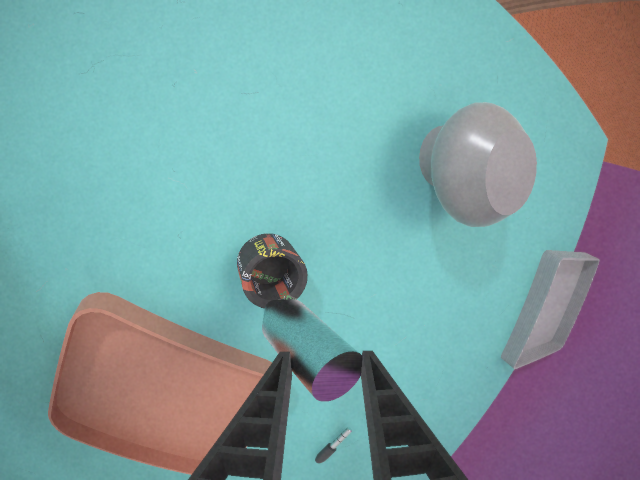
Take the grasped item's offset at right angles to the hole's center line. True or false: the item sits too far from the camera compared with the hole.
True
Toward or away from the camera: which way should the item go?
Toward the camera
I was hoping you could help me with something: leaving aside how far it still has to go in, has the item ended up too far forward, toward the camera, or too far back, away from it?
back
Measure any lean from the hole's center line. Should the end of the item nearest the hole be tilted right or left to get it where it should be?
right
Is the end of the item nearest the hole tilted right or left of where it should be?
left
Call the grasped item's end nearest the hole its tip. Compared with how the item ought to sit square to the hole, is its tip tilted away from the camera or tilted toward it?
Toward it
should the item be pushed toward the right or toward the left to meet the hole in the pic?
toward the right
